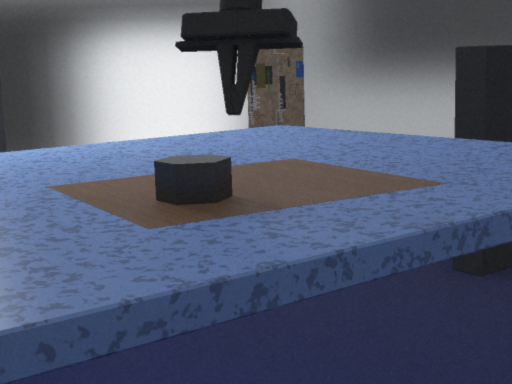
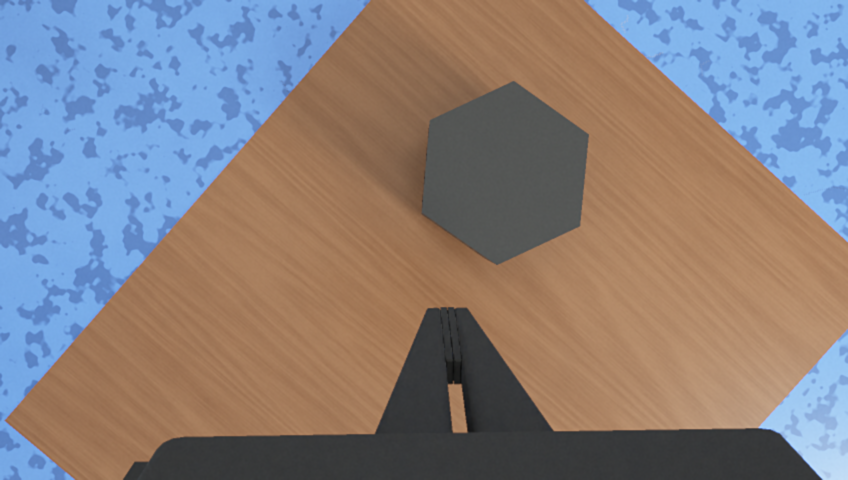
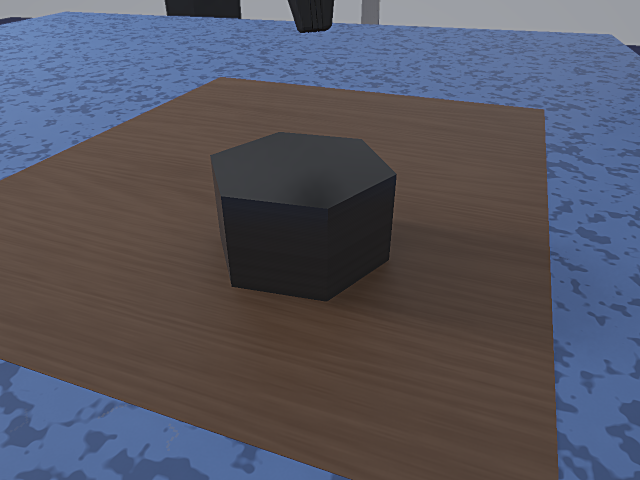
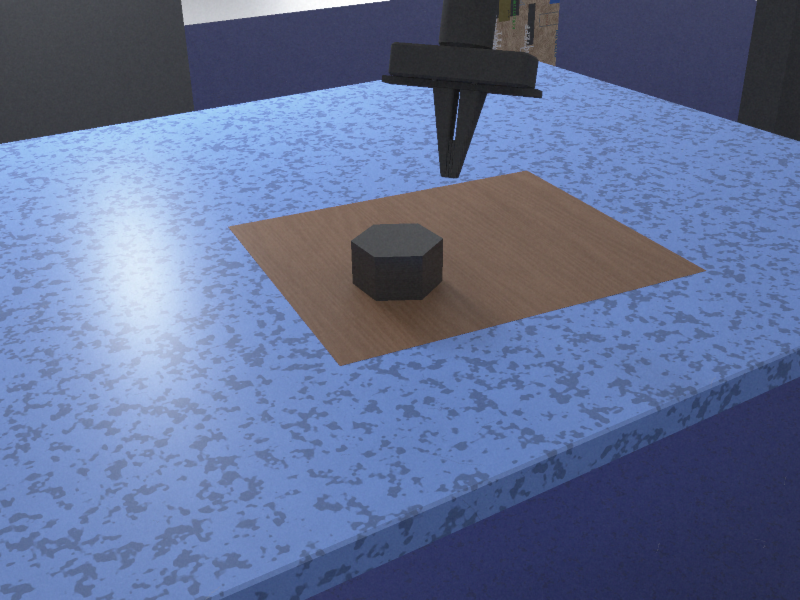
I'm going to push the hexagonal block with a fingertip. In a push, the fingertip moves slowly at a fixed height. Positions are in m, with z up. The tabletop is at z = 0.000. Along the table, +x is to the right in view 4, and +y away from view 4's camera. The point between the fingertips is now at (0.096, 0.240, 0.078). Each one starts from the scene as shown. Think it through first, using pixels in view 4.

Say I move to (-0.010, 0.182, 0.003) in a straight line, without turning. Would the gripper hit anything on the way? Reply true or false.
Path of the gripper's tip: (449, 177) to (323, 290)
Height above the table: 0.078 m to 0.003 m
After 0.072 m, a finger hits the hexagonal block at (385, 233).
Answer: true

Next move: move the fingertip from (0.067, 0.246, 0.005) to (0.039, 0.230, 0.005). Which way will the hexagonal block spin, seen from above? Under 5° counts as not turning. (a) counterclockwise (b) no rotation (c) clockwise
Center of mass: (397, 261)
Path: (416, 253) to (383, 262)
Looking along the push, its line passes 0.030 m right of the center of mass.
Pushing on the right turns it counterclockwise.
Answer: a
